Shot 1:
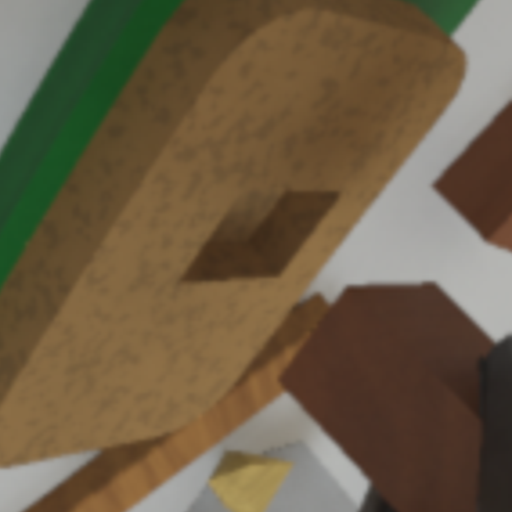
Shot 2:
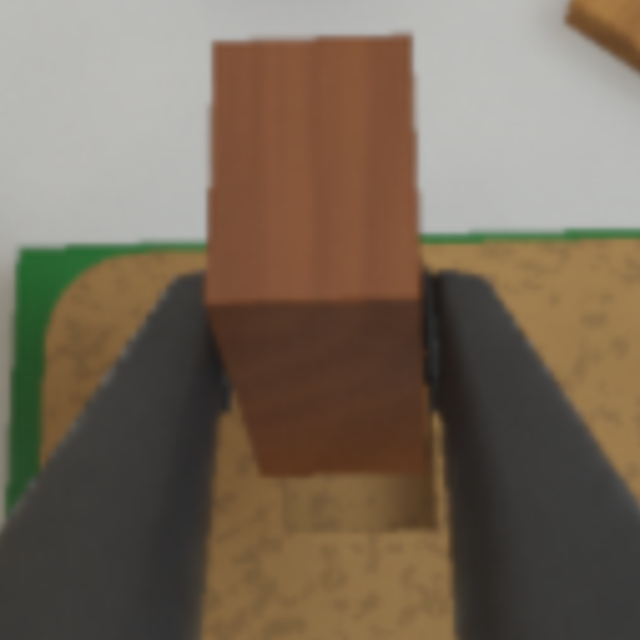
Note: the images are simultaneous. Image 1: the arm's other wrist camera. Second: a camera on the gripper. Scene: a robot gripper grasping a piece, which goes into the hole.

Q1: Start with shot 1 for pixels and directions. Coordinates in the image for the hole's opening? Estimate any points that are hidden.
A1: (262, 236)

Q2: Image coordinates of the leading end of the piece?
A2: (358, 328)

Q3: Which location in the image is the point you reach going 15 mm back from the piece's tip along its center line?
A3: (433, 405)

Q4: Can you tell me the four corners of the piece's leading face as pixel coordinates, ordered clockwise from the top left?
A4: (346, 283), (434, 280), (368, 366), (275, 380)

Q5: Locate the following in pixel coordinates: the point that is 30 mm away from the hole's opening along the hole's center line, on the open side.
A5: (398, 389)

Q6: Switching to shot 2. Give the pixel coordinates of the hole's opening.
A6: (358, 429)

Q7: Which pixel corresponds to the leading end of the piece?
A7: (343, 365)

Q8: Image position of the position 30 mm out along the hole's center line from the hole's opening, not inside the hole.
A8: (358, 328)

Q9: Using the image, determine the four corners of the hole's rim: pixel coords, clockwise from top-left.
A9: (281, 332), (430, 327), (438, 530), (284, 534)

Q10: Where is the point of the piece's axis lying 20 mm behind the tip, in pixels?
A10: (331, 288)

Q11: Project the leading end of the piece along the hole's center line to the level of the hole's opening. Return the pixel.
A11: (345, 429)

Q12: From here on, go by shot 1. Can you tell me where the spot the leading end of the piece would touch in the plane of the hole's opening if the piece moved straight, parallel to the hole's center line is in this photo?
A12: (268, 227)

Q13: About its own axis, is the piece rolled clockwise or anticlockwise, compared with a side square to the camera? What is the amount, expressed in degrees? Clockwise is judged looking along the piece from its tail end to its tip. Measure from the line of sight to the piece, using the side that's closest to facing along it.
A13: 24° anticlockwise

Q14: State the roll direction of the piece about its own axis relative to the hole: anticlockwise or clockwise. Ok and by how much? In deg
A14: 1° clockwise

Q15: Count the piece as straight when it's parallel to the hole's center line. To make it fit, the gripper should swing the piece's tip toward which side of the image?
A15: Right

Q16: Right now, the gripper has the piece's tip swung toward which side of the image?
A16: Left

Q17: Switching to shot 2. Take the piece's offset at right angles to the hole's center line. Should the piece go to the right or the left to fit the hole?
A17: It should go to the right.

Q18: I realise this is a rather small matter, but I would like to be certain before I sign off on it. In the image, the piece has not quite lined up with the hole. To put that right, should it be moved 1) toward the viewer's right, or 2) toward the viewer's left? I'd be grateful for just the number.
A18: 1
